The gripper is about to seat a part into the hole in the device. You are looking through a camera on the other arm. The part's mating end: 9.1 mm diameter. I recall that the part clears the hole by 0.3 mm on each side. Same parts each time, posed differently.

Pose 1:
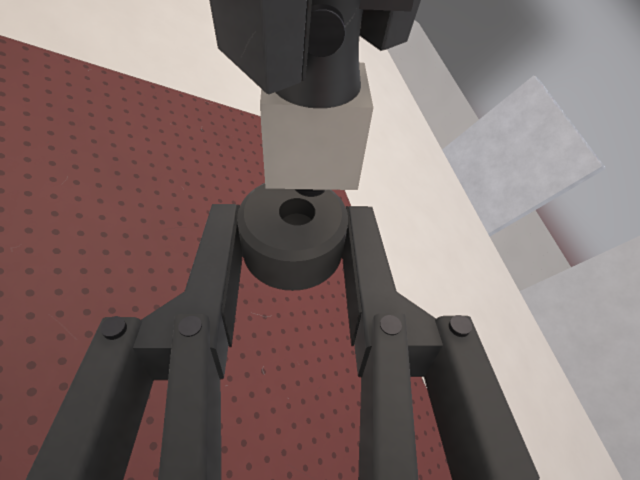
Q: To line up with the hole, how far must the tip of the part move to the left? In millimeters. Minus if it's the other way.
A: 3.1
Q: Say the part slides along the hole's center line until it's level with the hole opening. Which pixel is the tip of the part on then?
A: (309, 206)
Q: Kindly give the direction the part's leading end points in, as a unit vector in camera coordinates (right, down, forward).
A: [-0.06, 0.61, 0.79]
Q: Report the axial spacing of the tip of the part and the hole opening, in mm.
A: 8.0 mm

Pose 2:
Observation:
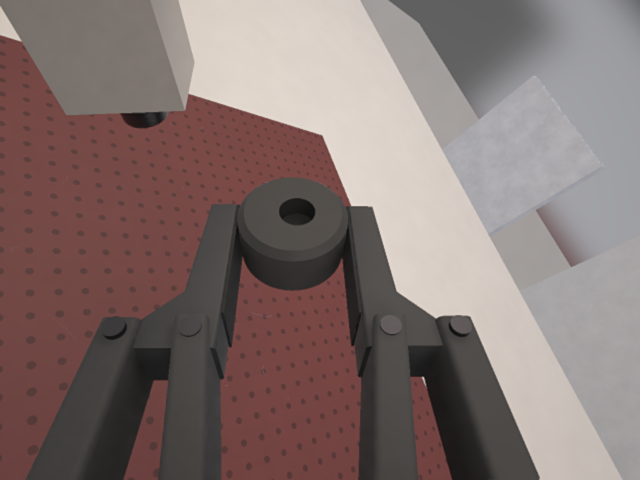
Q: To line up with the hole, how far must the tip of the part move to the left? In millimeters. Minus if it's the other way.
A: -30.4
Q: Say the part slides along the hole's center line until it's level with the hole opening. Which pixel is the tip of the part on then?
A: (176, 206)
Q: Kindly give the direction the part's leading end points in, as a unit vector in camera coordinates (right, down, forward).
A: [-0.01, 0.58, 0.81]
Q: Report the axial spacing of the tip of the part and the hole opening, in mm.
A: 27.7 mm

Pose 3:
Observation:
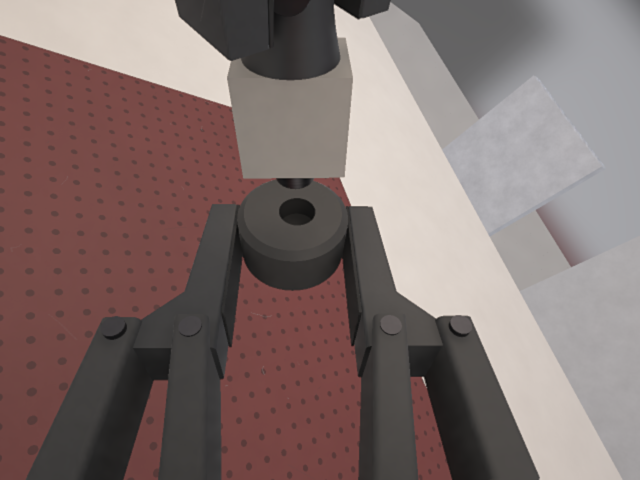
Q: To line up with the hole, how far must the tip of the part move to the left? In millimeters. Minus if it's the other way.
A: -0.6
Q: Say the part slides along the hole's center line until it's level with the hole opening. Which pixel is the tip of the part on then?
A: (294, 217)
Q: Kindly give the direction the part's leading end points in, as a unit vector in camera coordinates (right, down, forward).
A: [-0.02, 0.66, 0.76]
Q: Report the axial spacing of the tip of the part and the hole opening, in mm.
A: 14.3 mm

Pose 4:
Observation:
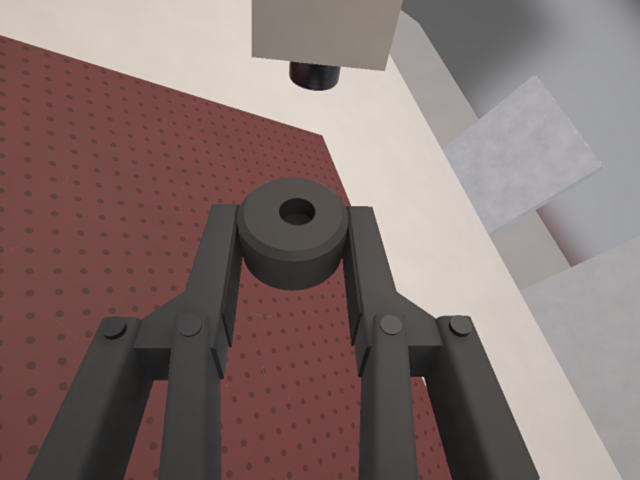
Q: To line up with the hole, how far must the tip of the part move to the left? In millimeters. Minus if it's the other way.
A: 2.5
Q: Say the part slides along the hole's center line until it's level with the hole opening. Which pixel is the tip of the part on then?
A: (306, 220)
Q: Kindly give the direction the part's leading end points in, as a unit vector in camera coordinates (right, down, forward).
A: [-0.12, 0.66, 0.74]
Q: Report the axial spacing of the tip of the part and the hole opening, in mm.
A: 39.4 mm

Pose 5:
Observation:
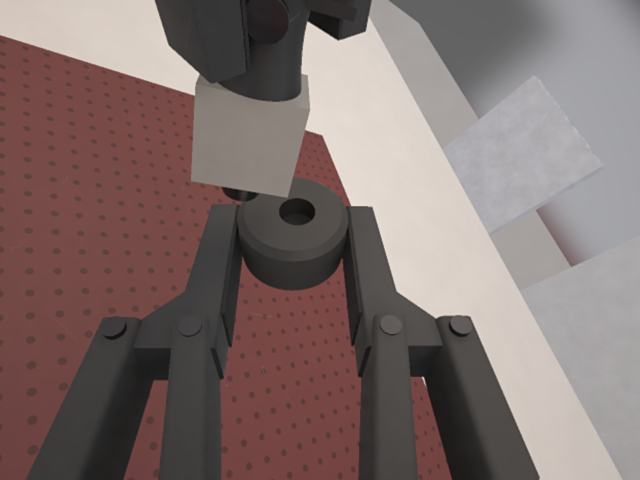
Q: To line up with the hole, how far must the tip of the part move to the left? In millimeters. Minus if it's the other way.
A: -14.0
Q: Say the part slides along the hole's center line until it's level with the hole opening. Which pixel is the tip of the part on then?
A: (243, 212)
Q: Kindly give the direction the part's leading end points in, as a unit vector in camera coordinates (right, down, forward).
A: [-0.25, 0.70, 0.67]
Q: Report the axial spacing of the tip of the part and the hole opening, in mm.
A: 8.3 mm

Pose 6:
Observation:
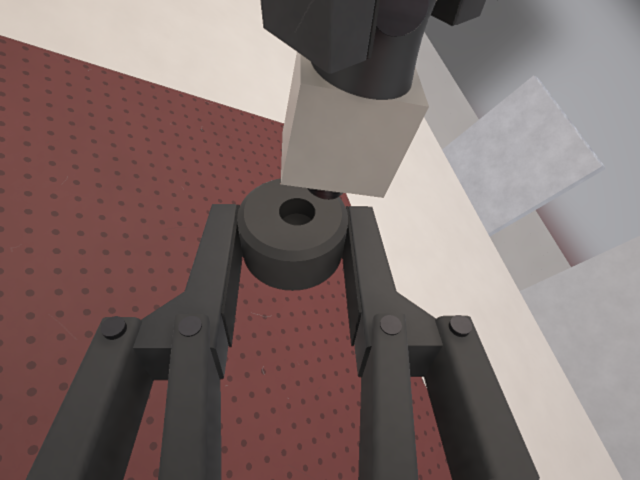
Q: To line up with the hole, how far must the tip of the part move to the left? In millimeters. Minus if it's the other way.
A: 6.2
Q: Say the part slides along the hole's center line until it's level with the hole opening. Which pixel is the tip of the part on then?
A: (320, 231)
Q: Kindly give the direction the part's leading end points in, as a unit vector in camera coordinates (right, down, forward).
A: [-0.22, 0.60, 0.77]
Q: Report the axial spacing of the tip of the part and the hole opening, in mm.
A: 16.4 mm

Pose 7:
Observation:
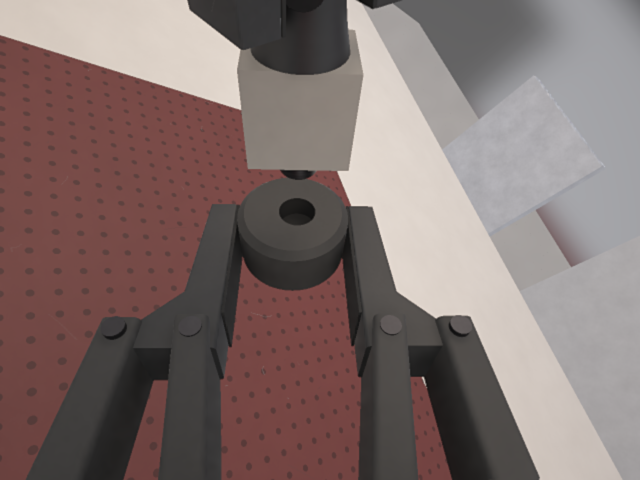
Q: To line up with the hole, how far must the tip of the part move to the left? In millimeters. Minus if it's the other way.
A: 0.0
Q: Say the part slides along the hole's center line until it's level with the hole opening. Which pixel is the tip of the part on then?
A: (297, 211)
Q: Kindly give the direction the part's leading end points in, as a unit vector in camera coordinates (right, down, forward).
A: [-0.06, 0.61, 0.79]
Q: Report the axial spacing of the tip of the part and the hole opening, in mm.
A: 15.5 mm

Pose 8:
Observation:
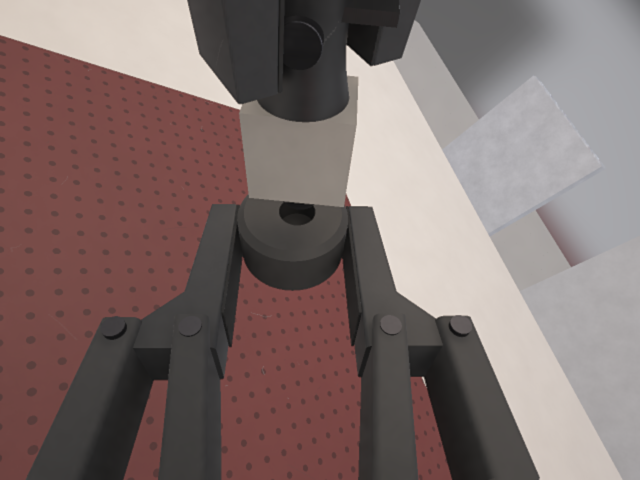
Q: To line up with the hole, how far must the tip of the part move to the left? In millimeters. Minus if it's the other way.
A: 0.6
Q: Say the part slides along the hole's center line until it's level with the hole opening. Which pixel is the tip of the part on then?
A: (299, 217)
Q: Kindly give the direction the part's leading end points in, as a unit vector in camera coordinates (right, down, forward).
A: [-0.06, 0.61, 0.79]
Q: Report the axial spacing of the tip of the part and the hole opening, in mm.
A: 7.9 mm
